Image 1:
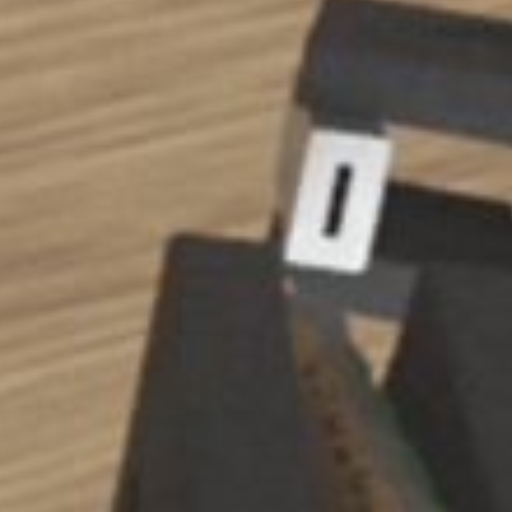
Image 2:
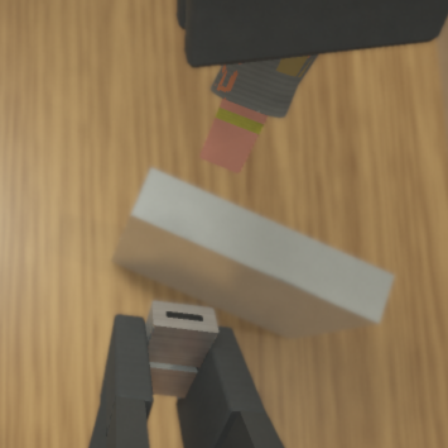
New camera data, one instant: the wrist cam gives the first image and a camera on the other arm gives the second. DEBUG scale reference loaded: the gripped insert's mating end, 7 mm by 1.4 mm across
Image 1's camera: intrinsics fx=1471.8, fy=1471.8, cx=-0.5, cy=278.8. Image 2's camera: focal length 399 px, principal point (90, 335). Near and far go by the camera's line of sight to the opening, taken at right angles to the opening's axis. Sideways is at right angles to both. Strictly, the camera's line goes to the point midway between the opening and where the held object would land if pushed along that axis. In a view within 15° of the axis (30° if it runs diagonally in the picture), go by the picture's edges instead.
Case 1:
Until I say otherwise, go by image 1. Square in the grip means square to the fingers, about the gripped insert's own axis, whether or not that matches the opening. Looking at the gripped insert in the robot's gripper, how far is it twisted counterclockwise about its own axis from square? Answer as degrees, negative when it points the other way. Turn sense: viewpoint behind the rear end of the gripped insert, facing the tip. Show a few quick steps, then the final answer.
Across its tip, its midline runs from (236, 355) to (286, 279)
Square in the fingers, that would run from (253, 360) to (269, 274)
So it's rolled about 22° clockwise
So: -22
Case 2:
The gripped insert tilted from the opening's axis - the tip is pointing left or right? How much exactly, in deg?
left, 5 degrees
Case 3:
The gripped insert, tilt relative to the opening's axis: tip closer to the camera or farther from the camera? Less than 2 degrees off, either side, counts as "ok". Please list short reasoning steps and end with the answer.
If it were straight, the gripped insert would be seen about 25° from end-on
It's seen about 22° from end-on
Its rear end leans 25 - 22 = 3° closer to the camera, so its tip points farther from the camera
So: farther
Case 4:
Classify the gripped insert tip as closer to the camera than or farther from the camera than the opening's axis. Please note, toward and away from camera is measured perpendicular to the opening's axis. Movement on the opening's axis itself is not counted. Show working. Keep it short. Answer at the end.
Image 1: tip at (261, 317), opening at (338, 201)
Image 2: tip at (219, 164), opening at (184, 316)
Let g be the gap along the axis, d the offset away from image 1's camera, and s the offset to the right in image 1
s ≈ -8.0 mm
In image 1 it looks 6.8 mm out along the axis: 0.36 g + 0.93 d + 0.08 s = 6.8
In image 2 it looks 24.8 mm out along the axis: 0.75 g - 0.43 d - 0.49 s = 24.8
Solving: g = 26.5 mm, d = -2.3 mm
So: closer
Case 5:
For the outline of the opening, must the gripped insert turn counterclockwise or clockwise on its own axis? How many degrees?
counterclockwise, 22 degrees
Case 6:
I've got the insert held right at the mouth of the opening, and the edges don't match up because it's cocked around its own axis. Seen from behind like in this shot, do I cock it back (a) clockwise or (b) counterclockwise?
b
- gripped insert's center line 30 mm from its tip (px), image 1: (333, 507)
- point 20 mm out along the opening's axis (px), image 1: (363, 289)
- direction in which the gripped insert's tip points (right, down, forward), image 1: [0.03, -0.33, 0.94]
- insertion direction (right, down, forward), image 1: [0.11, -0.39, 0.91]
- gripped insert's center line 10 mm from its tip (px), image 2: (249, 98)
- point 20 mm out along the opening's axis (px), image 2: (219, 227)
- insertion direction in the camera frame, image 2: [-0.11, 0.67, 0.73]
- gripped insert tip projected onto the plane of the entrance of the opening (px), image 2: (176, 288)
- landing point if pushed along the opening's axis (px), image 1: (246, 198)
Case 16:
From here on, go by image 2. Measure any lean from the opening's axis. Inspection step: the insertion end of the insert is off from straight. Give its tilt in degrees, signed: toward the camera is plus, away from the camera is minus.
-2°
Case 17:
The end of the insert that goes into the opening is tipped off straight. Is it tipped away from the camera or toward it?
away
